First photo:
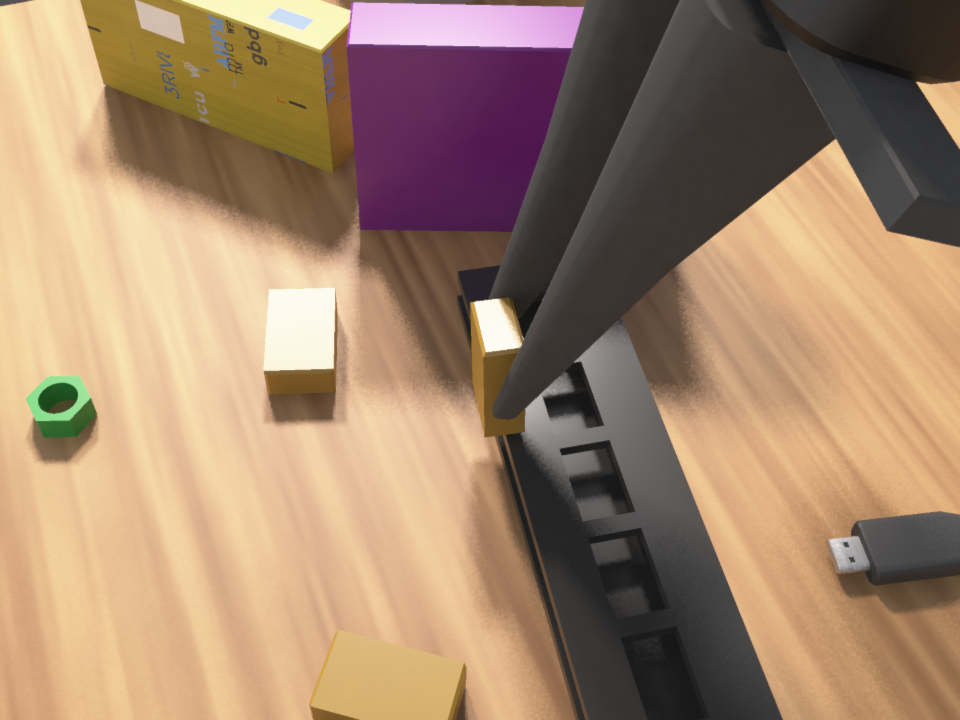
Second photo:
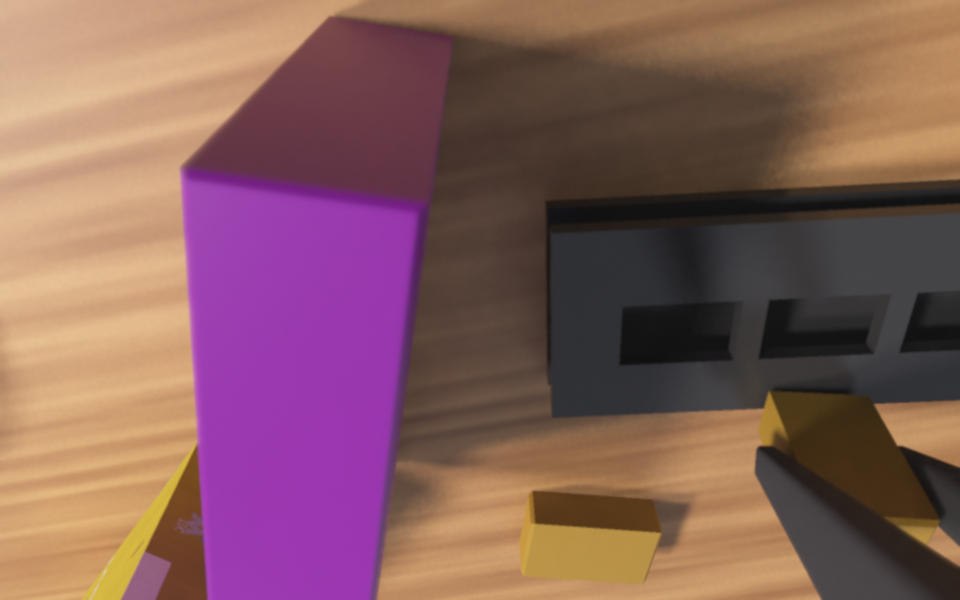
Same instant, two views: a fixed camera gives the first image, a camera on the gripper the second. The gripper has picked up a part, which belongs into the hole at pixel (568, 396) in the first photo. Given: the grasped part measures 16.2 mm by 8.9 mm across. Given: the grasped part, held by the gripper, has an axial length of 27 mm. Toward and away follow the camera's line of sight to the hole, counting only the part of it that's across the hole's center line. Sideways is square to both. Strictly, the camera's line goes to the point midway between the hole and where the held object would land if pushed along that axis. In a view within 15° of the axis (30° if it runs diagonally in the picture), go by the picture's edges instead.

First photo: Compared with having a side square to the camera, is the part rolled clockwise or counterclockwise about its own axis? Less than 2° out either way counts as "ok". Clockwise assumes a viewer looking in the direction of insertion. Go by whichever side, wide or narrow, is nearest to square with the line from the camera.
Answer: Counterclockwise

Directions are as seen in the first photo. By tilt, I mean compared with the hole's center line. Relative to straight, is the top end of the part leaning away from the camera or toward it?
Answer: It leans 4 degrees away from the camera.

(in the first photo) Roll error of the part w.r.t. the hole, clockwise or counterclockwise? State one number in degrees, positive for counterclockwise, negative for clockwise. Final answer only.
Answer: -3

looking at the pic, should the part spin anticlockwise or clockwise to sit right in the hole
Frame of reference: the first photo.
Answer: anticlockwise

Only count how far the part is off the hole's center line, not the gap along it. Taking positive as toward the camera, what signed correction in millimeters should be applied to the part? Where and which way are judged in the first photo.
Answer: -6 mm

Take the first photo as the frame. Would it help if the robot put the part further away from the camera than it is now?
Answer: Yes

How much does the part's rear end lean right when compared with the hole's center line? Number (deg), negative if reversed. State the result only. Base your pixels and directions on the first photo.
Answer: -3

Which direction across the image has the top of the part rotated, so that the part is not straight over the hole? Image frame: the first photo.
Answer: Left
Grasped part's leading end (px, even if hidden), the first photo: x=498, y=409
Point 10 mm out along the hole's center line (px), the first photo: x=572, y=369
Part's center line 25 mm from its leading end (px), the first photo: x=497, y=331
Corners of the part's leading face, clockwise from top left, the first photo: x=476, y=387, x=508, y=382, x=520, y=432, x=487, y=436
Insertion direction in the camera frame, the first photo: [-0.03, 0.63, 0.78]
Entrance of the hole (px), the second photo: x=823, y=327
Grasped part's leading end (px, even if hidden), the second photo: x=810, y=410
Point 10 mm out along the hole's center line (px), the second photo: x=850, y=365
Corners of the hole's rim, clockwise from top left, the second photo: x=769, y=299, x=891, y=293, x=874, y=354, x=758, y=359
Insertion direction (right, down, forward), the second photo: [0.00, -0.52, 0.85]
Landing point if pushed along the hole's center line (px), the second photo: x=808, y=407
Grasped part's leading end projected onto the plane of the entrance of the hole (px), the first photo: x=498, y=411
